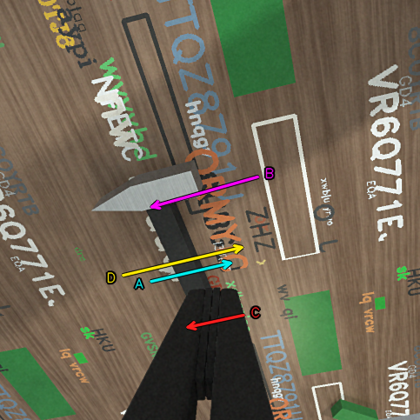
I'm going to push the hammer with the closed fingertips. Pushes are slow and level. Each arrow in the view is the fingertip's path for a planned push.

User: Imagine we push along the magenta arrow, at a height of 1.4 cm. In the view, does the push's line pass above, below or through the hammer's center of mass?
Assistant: Through it

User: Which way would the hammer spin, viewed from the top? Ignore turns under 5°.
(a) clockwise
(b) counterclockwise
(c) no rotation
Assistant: c
